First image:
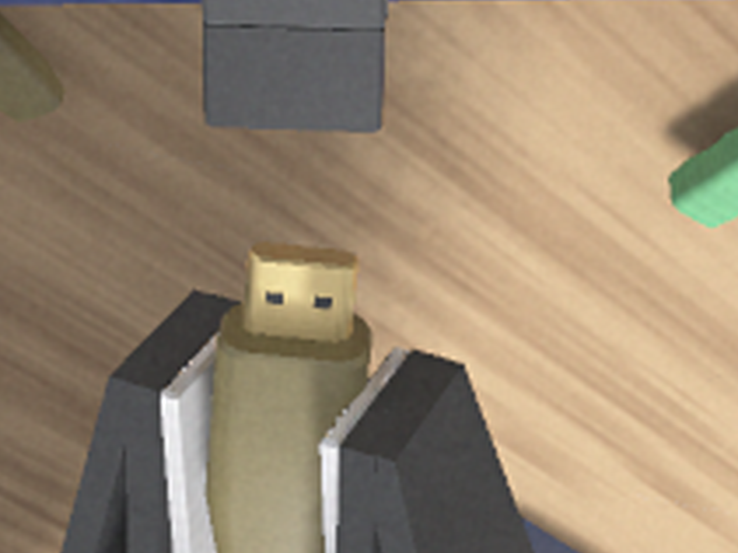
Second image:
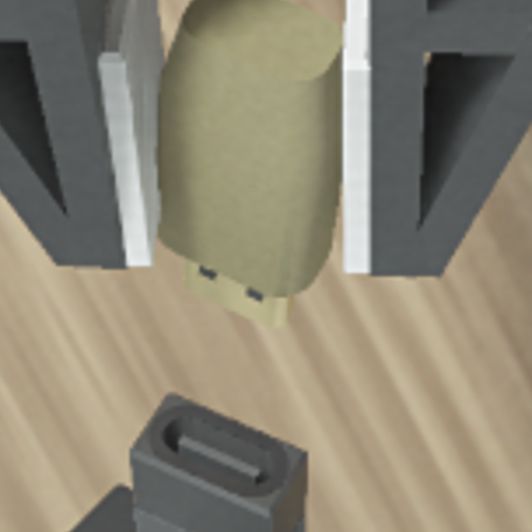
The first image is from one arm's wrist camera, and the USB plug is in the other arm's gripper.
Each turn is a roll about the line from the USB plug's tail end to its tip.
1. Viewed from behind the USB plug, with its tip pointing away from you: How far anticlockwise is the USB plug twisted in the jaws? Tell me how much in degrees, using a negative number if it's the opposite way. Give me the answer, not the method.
-23.2

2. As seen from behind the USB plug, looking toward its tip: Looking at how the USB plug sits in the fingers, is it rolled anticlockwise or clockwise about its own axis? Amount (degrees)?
Clockwise, 23.2 degrees

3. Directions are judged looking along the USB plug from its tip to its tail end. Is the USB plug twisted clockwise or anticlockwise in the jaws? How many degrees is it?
Anticlockwise, 23.2 degrees

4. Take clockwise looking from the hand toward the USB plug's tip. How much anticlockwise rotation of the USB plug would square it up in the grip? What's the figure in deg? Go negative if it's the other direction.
23.2

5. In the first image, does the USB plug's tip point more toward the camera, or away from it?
Toward
